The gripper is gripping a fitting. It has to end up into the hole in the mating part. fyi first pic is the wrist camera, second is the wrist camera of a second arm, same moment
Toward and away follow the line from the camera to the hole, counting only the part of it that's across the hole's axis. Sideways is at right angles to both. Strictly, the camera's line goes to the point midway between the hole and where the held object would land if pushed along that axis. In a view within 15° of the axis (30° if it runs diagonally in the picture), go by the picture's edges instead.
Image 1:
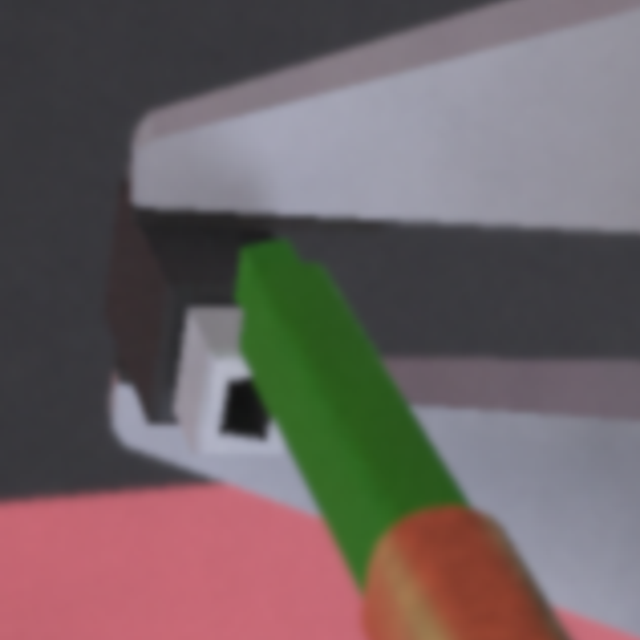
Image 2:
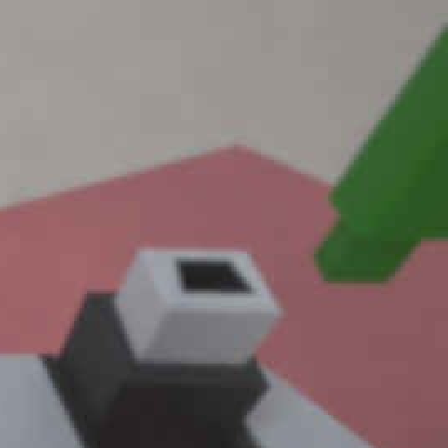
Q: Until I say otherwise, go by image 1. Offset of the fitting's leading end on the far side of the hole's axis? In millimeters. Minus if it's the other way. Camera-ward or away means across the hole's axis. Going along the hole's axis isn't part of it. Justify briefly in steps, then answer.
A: Image 1: tip at (259, 271), hole at (247, 407)
Image 2: tip at (344, 269), hole at (210, 276)
Let g be the gap along the axis, d the offset away from image 1's camera, and s the offset to the right in image 1
s ≈ 4.3 mm
In image 1 it looks -7.2 mm out along the axis: 0.56 g + 0.83 d - 0.03 s = -7.2
In image 2 it looks 4.4 mm out along the axis: 0.77 g - 0.61 d - 0.21 s = 4.4
Solving: g = 0.1 mm, d = -8.6 mm
Answer: -8.6
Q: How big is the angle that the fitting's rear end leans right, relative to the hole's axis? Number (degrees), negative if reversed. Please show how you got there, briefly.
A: Tip at (259, 271)
30 mm back along its center line: (414, 550)
If it were straight, that would be at (414, 550)
The difference has a component of 0.0 px left
At about 21.87 px/mm, that's 0.0 / 21.87 = 0.0 mm
Its rear end leans asin(0.0 / 30) = 0° that way
Answer: 0
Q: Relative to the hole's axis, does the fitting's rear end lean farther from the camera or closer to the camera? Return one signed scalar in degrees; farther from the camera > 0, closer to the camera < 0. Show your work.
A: Tip at (259, 271)
30 mm back along its center line: (414, 550)
If it were straight, that would be at (414, 550)
The difference has a component of 0.0 px closer to the camera
At about 16.32 px/mm, that's 0.0 / 16.32 = 0.0 mm
Its rear end leans asin(0.0 / 30) = 0° that way
Answer: 0
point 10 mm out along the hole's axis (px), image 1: (288, 492)
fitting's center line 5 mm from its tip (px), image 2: (383, 219)
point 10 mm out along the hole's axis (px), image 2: (276, 168)
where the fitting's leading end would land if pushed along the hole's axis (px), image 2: (343, 271)
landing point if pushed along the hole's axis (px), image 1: (258, 270)
